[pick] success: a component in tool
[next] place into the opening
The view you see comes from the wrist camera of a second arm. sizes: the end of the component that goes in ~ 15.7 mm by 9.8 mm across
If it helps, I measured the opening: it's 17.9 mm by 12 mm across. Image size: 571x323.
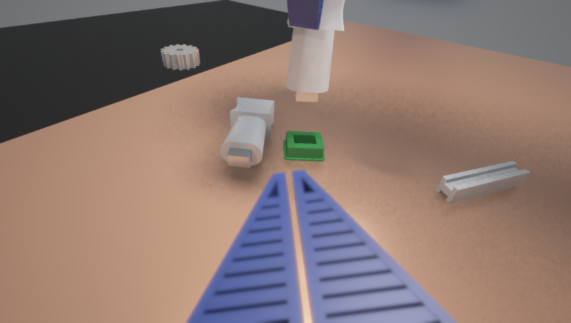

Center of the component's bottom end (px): x=305, y=99
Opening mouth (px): x=304, y=139
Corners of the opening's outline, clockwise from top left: x=293, y=134, x=314, y=135, x=316, y=144, x=294, y=143
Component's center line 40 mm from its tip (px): x=312, y=41
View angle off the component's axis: 68.6 degrees
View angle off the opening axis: 56.1 degrees
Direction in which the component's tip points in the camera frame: [-0.07, 0.82, 0.57]
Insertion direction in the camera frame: [-0.07, 0.77, 0.63]
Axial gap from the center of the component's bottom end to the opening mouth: 32.6 mm
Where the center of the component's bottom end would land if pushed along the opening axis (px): x=301, y=135
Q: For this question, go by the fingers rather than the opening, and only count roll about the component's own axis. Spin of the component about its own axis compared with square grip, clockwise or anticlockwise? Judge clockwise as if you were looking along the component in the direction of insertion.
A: Anticlockwise
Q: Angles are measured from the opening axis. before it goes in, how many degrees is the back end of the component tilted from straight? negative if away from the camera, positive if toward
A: -4.2°
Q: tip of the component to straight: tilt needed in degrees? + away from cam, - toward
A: +4.2°
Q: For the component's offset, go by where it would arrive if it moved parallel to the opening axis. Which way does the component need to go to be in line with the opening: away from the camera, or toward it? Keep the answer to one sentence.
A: It needs to go toward the camera.
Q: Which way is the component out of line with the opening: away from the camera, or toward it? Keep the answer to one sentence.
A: It is out of line away from the camera.
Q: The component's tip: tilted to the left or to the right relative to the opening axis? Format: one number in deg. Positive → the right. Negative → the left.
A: +0.7
